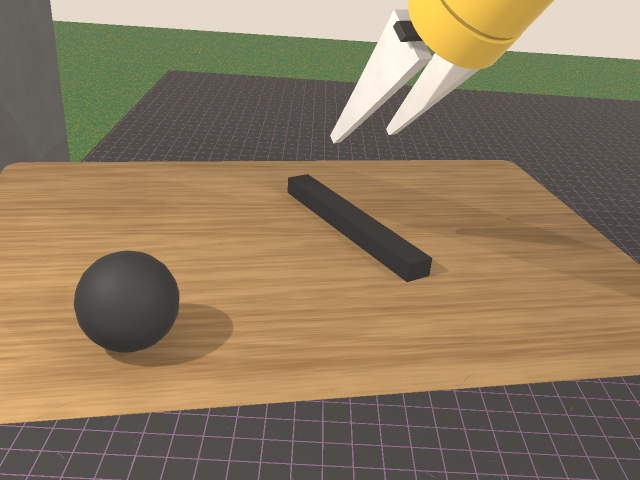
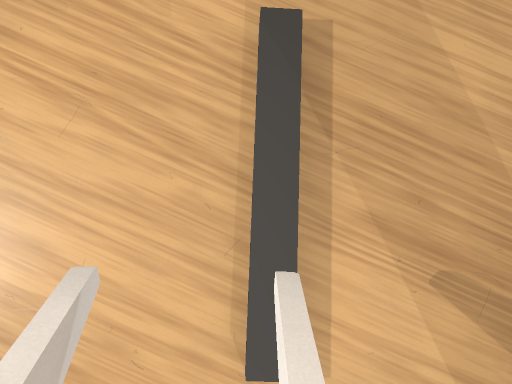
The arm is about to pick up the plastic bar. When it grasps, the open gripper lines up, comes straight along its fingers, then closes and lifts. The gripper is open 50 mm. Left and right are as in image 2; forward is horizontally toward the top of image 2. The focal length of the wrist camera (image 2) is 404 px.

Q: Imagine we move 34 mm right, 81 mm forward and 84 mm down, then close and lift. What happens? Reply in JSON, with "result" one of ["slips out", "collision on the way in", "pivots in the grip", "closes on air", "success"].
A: {"result": "closes on air"}
